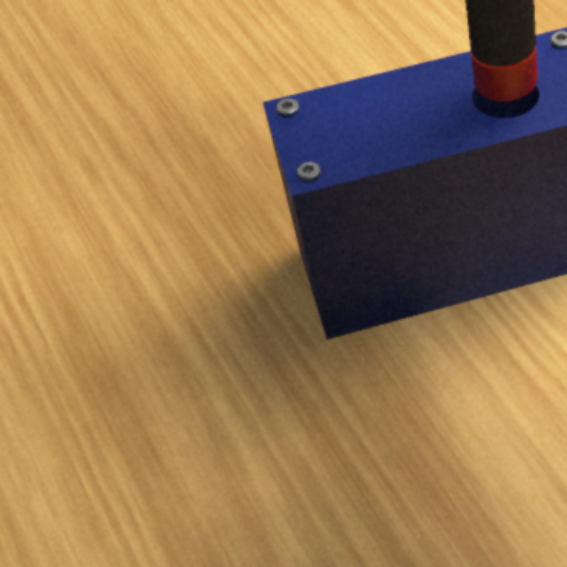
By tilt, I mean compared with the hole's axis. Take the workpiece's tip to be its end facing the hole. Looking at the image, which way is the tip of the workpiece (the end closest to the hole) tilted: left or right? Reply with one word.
right
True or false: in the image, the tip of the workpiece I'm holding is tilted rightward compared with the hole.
True
